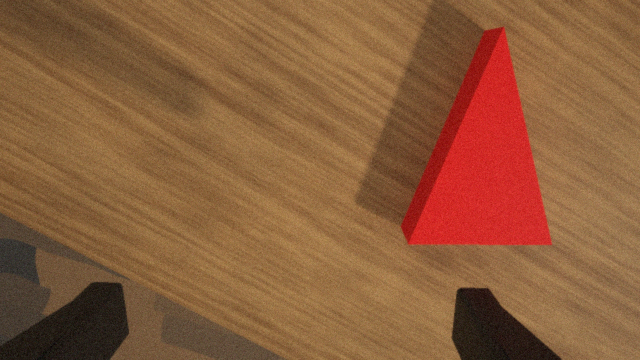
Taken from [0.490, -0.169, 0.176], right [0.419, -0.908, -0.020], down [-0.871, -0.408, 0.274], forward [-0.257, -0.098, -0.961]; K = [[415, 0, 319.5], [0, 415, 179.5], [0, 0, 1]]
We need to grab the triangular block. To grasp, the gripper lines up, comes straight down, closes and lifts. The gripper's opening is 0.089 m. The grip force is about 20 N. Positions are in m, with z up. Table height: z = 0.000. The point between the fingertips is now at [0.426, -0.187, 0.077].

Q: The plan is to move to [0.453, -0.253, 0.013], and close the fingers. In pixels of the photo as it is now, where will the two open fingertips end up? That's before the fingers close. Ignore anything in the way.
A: [366, 231] and [578, 234]

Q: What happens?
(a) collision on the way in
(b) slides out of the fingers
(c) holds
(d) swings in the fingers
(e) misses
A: c
